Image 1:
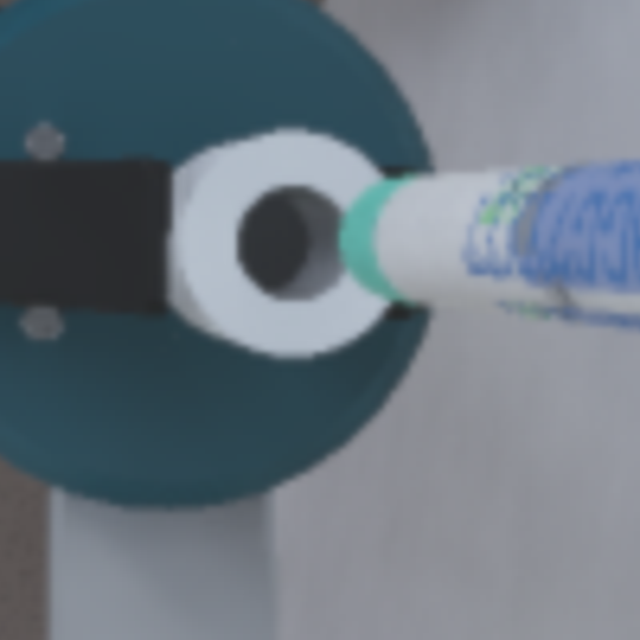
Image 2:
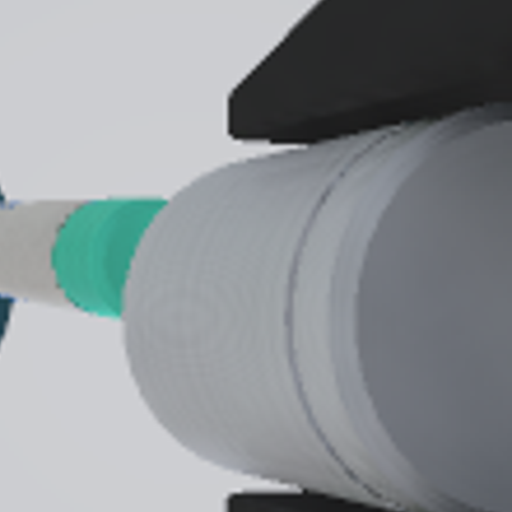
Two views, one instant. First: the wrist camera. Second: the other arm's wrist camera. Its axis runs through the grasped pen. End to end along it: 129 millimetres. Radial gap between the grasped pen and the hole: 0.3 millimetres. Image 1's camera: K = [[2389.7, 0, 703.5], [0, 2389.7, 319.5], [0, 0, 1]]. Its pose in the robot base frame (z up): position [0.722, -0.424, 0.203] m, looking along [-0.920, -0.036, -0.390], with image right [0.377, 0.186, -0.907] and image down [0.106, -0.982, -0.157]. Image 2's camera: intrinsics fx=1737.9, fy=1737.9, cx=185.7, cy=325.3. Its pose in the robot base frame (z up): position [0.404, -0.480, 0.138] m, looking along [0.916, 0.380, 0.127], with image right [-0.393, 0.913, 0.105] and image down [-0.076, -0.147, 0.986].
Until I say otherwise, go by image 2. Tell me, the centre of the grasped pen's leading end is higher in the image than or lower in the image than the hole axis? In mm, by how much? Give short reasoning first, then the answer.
Leading end at (154, 261), hole at (274, 317)
Gap along the axis ≈ 26.7 mm
Pushed straight in, it lands at (284, 249)
Its miss has a component of 66.8 px up in the image
Scale that way ≈ 15.5 px/mm
Offset = 66.8 / 15.5 = 4.3 mm
Answer: higher, 4.3 mm

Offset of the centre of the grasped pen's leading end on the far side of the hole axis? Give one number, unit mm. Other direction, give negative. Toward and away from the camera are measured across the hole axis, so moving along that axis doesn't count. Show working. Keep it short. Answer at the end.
Leading end at (154, 261), hole at (274, 317)
Gap along the axis ≈ 26.7 mm
Pushed straight in, it lands at (284, 249)
Its miss has a component of 12.1 px away from the camera
Scale that way ≈ 14.34 px/mm
Offset = 12.1 / 14.34 = 0.8 mm
Answer: 0.8
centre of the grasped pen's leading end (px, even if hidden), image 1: (398, 239)
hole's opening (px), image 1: (294, 243)
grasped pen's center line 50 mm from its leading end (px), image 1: (594, 244)
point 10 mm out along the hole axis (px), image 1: (312, 244)
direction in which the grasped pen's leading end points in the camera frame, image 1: [-0.36, -0.04, 0.93]
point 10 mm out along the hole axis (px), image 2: (220, 316)
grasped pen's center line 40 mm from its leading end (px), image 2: (30, 251)
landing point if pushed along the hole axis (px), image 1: (342, 238)

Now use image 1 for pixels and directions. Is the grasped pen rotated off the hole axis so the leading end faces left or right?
left

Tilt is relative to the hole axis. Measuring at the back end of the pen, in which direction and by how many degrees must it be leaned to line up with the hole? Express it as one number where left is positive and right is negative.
+3°
